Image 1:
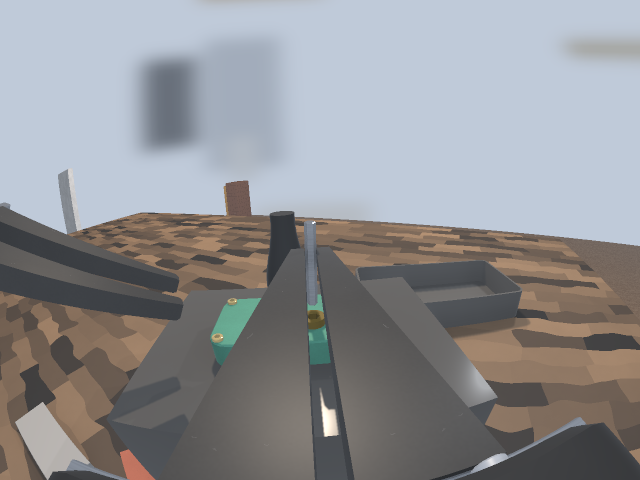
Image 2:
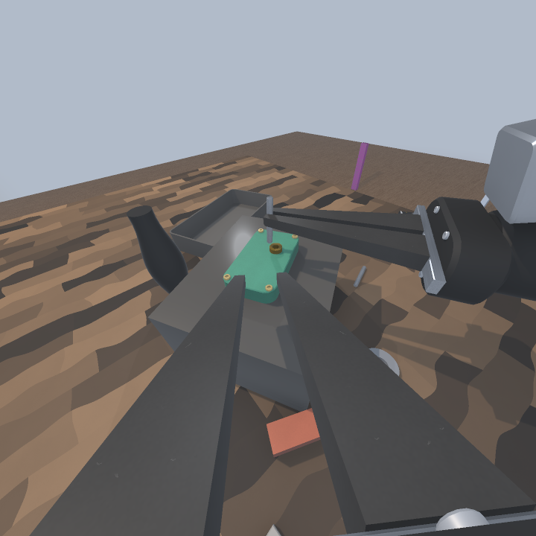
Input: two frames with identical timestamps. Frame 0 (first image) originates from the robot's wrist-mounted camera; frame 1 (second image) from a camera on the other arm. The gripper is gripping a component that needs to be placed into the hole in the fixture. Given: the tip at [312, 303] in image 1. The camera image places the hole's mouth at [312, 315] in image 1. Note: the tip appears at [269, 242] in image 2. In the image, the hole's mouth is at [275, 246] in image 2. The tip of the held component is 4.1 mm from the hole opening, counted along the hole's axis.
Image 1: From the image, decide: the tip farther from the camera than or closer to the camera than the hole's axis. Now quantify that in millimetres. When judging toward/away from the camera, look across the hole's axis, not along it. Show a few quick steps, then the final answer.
Image 1: tip at [312, 303], hole at [312, 315]
Image 2: tip at [269, 242], hole at [275, 246]
Let g be the gap along the axis, d the offset away from image 1's camera, and s the offset to the right in image 1
s ≈ 0.2 mm
In image 1 it looks 6.8 mm out along the axis: 0.85 g + 0.53 d = 6.8
In image 2 it looks -5.8 mm across the axis (right is positive): -0.93 d + 0.37 s = -5.8
Solving: g = 4.1 mm, d = 6.3 mm
Final answer: 6.3 mm farther
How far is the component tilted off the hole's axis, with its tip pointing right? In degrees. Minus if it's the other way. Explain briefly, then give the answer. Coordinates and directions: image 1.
Tip at [312, 303]
30 mm back along its center line: [310, 251]
If it were straight, that would be at [309, 250]
The difference has a component of 1.6 px right
At about 2.0 px/mm, that's 1.6 / 2.0 = 0.8 mm
Its top leans asin(0.8 / 30) = 2° that way, so its tip points left
Final answer: -2
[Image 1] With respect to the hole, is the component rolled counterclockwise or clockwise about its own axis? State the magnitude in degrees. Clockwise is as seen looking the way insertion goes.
Unclear from this view: probably between 12° clockwise and 29° counterclockwise. A closer look or another angle would help.
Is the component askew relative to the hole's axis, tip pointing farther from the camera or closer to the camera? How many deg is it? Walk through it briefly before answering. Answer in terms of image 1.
If it were straight, the component would be seen about 61° from end-on
It's seen about 58° from end-on
Its top leans 61 - 58 = 3° closer to the camera, so its tip points farther from the camera
Final answer: 3° farther
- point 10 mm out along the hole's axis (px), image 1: [311, 299]
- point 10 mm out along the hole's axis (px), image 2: [275, 238]
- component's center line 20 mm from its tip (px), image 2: [269, 224]
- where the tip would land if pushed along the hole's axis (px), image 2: [269, 245]
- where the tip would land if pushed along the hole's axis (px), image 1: [312, 309]
